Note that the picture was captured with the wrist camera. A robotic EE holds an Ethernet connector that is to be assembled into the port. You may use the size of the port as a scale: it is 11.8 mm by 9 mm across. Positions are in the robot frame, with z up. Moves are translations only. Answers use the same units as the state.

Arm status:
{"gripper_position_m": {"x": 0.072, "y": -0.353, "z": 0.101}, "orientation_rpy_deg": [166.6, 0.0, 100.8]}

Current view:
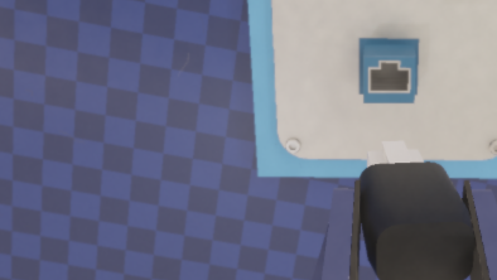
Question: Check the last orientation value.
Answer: [166.6, 0.0, 100.8]

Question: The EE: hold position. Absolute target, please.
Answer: {"x": 0.072, "y": -0.353, "z": 0.101}
